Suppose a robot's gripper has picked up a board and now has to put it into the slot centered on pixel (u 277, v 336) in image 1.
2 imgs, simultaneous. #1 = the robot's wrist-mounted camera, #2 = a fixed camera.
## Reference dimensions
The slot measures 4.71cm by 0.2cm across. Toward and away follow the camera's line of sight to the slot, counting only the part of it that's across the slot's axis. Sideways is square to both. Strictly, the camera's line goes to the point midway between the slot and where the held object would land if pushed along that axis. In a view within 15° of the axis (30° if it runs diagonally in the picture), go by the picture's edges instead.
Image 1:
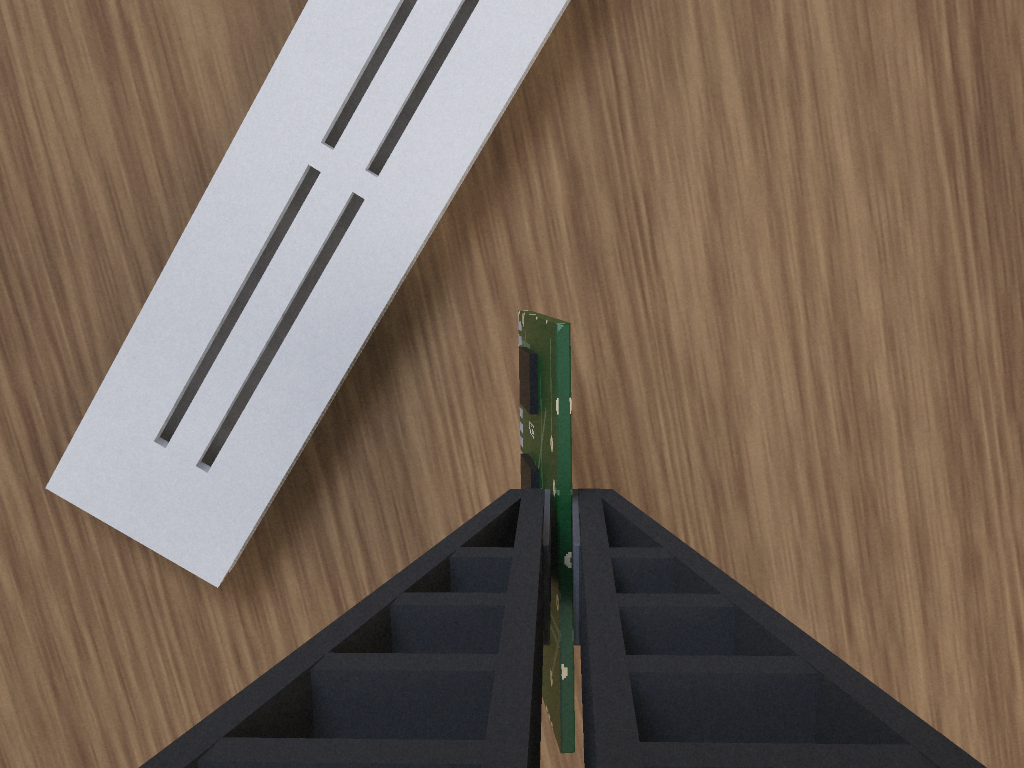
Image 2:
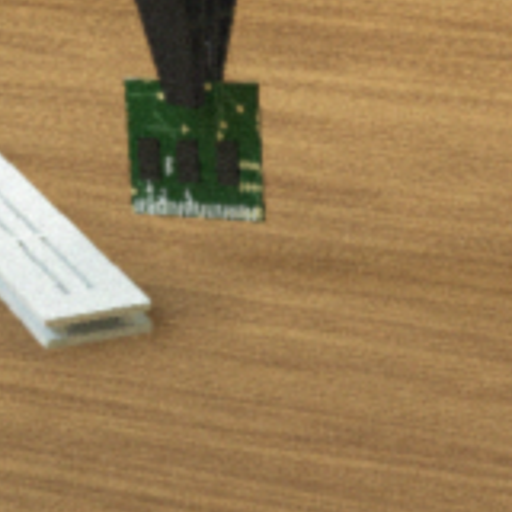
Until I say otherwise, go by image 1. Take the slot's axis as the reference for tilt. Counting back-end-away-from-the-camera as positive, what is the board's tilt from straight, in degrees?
-10 degrees
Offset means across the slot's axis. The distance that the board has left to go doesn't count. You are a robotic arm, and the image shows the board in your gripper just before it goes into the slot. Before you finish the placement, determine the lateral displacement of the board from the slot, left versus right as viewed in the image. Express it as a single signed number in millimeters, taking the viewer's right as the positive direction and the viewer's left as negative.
+40 mm
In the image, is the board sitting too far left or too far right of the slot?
Right
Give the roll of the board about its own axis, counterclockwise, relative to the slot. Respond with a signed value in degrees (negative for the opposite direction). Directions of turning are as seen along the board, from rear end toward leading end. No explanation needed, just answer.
32
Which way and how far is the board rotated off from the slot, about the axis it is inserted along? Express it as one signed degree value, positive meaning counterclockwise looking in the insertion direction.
+32°
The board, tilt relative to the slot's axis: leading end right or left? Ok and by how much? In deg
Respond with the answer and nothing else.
3° left
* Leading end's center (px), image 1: (526, 476)
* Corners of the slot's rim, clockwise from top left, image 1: (352, 191), (364, 199), (207, 472), (195, 465)
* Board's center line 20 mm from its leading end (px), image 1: (544, 506)
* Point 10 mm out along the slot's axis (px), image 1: (259, 350)
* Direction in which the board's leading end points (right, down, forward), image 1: [-0.10, -0.10, 0.99]
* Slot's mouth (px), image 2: (67, 262)
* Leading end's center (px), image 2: (197, 217)
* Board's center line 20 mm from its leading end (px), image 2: (193, 146)
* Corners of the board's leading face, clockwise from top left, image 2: (133, 213), (136, 212), (264, 221), (261, 222)
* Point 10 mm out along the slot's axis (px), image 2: (64, 228)
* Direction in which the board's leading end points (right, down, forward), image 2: [0.03, 0.95, 0.30]
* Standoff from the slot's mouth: 6 mm
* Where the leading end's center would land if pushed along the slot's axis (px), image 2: (198, 237)
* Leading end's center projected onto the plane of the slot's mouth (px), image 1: (527, 464)
